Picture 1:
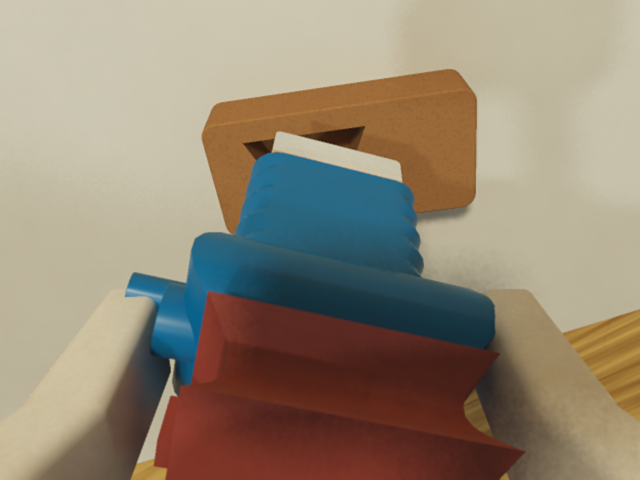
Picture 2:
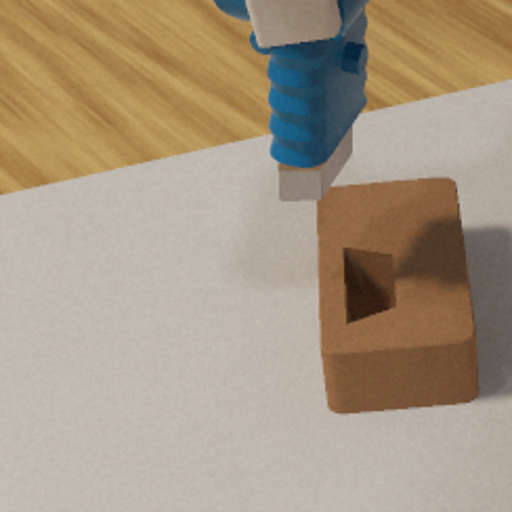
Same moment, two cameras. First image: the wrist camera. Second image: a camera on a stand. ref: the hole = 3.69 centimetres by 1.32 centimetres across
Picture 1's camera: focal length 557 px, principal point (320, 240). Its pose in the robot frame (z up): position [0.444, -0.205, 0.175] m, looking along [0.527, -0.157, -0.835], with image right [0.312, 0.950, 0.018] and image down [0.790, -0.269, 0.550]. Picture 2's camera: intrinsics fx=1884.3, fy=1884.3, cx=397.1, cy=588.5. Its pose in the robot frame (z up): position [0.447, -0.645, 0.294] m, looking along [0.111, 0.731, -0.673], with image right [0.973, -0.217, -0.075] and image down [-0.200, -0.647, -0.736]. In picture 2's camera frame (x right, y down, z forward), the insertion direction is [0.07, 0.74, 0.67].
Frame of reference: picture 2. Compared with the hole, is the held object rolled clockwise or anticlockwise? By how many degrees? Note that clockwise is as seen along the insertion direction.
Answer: Clockwise, 23°
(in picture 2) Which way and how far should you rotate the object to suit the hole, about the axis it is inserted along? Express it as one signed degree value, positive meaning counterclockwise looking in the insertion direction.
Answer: +23°
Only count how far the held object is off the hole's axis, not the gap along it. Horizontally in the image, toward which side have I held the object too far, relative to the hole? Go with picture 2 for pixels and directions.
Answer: The left.
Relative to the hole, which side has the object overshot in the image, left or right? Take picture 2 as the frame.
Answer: Left
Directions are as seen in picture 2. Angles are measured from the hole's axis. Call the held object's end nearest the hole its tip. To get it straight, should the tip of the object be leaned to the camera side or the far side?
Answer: Lean it 5° to the camera side.
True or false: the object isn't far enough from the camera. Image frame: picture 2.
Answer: False
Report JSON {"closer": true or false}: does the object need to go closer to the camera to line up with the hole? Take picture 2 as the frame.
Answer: {"closer": true}
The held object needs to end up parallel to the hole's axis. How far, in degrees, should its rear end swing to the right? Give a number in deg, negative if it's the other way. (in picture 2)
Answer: -5
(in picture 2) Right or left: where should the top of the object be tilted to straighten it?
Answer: left
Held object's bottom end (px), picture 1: (334, 161)
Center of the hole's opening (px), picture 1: (307, 154)
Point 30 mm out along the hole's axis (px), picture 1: (306, 203)
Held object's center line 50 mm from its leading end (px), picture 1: (326, 306)
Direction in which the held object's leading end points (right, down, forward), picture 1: [0.05, -0.63, 0.77]
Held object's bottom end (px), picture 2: (319, 173)
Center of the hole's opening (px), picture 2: (369, 282)
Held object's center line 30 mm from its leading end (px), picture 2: (318, 70)
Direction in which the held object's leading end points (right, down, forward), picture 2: [-0.02, 0.69, 0.73]
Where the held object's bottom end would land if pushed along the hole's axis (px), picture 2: (330, 268)
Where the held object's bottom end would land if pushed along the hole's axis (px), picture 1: (330, 119)
